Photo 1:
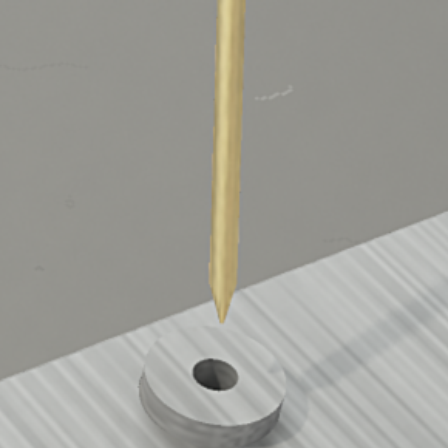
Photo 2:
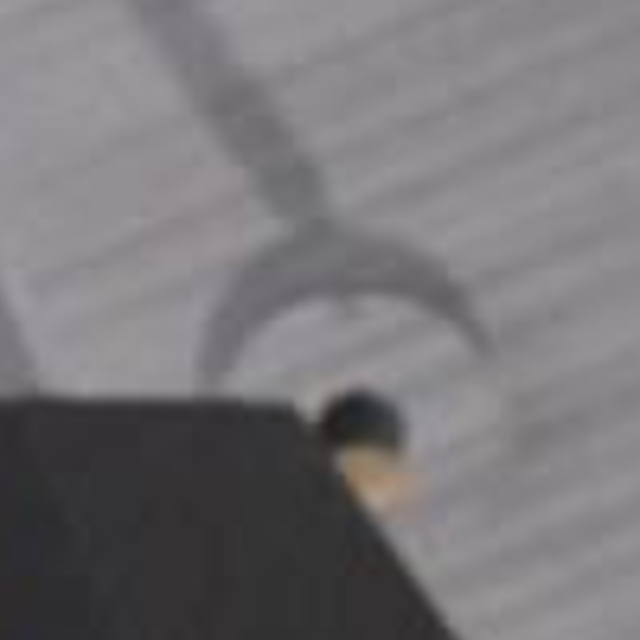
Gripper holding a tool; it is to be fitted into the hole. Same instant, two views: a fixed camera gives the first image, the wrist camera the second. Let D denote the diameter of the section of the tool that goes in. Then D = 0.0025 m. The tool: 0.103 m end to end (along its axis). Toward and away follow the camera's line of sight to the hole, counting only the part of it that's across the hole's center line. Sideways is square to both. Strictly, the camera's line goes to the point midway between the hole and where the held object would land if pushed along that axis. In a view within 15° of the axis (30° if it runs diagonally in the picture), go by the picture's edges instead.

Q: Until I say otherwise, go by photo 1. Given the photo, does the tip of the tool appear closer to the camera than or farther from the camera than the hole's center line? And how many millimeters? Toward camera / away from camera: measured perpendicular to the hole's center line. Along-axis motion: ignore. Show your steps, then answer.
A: Photo 1: tip at [221, 323], hole at [215, 374]
Photo 2: tip at [397, 465], hole at [360, 434]
Let g be the gap along the axis, d the offset away from photo 1's camera, and s the offset to the right in photo 1
s ≈ -0.6 mm
In photo 1 it looks 4.8 mm out along the axis: 0.74 g + 0.68 d = 4.8
In photo 2 it looks 2.0 mm out along the axis: 0.32 g - 0.95 d - 0.04 s = 2.0
Solving: g = 6.4 mm, d = 0.1 mm
Final answer: Farther, 0.1 mm
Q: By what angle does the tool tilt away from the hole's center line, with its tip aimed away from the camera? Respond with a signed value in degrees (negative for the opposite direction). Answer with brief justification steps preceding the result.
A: If it were straight, the tool would be seen about 49° from end-on
It's seen about 81° from end-on
Its rear end leans 81 - 49 = 32° farther from the camera, so its tip points closer to the camera
Final answer: -32
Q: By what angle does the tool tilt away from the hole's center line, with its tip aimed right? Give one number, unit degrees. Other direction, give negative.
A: 12
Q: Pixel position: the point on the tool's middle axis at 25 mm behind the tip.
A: [229, 51]
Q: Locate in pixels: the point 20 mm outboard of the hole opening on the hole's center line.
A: [256, 214]
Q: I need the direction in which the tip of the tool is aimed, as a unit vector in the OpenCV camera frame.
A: [0.00, 0.98, 0.18]
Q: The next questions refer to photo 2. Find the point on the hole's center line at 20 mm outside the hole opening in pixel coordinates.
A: [510, 504]
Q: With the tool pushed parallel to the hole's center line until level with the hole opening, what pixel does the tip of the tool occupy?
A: [353, 444]
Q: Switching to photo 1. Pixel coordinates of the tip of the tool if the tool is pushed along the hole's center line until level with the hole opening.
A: [209, 372]
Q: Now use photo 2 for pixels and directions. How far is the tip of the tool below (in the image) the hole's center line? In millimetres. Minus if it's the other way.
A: 0.6
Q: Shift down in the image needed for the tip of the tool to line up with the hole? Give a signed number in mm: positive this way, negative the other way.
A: -0.6
